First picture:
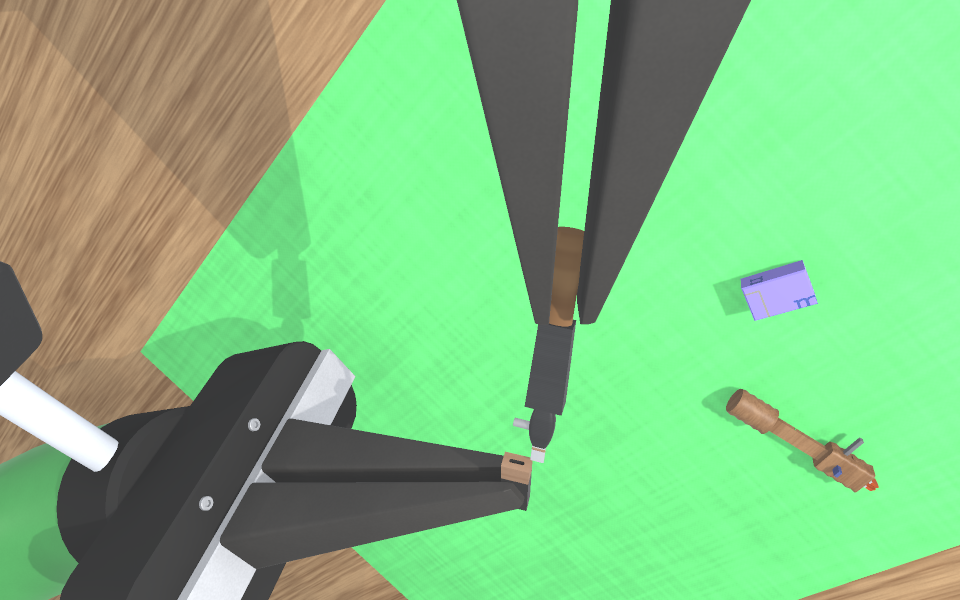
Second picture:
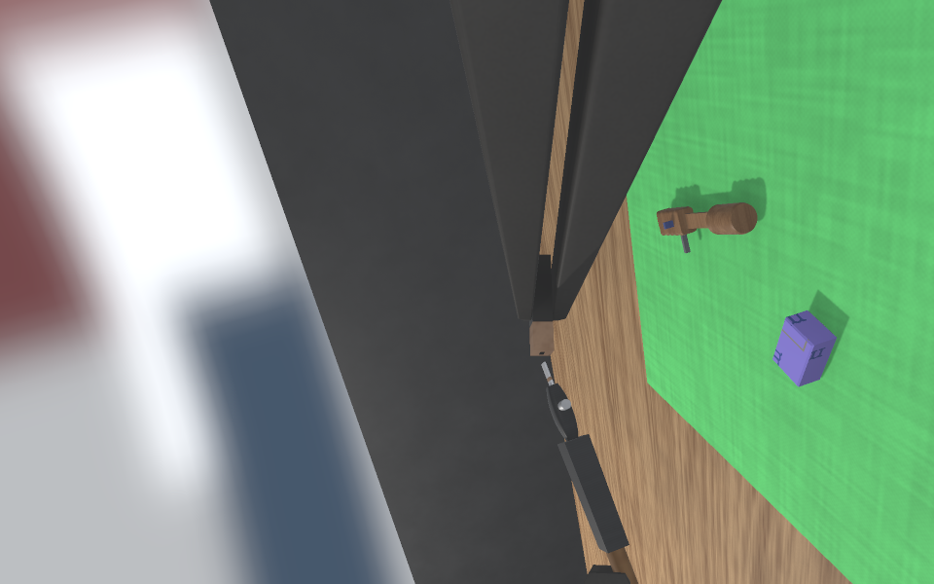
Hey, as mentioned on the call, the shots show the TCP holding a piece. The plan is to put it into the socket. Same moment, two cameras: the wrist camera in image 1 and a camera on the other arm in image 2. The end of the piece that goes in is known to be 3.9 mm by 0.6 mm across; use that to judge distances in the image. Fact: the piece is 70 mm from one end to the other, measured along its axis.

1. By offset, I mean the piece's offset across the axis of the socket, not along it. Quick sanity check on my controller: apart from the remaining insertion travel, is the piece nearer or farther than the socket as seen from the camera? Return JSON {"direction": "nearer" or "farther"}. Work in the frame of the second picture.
{"direction": "farther"}
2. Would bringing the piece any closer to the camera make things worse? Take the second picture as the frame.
No
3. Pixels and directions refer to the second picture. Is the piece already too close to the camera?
No
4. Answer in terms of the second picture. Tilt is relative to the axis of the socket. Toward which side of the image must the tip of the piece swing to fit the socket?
Right
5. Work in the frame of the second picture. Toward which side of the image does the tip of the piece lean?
Left
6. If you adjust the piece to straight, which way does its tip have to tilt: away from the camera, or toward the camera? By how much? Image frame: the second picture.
Away from the camera, 3 degrees
